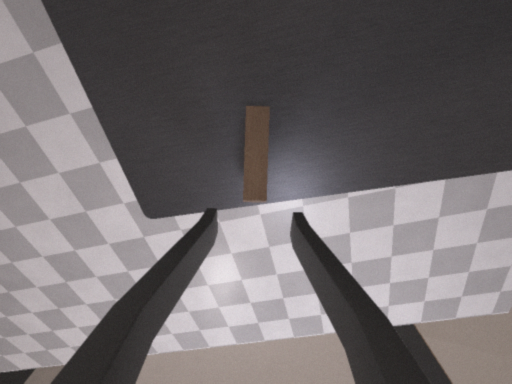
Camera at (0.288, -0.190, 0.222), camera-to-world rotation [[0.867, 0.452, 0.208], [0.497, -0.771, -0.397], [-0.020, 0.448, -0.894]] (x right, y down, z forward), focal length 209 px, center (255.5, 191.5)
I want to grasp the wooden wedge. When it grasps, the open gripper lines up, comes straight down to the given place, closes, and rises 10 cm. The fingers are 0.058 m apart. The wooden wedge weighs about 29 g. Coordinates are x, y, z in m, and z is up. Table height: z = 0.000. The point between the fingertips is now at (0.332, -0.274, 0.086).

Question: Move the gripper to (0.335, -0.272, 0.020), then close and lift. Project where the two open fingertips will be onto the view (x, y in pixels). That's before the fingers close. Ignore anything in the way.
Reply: (232, 185) and (286, 188)

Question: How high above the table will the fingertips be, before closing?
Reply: 0.020 m

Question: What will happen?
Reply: It's held firmly, and lifts cleanly.

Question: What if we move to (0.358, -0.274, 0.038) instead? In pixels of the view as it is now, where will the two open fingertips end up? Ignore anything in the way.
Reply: (250, 204) and (306, 207)

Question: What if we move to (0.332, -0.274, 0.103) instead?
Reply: (213, 234) and (294, 237)
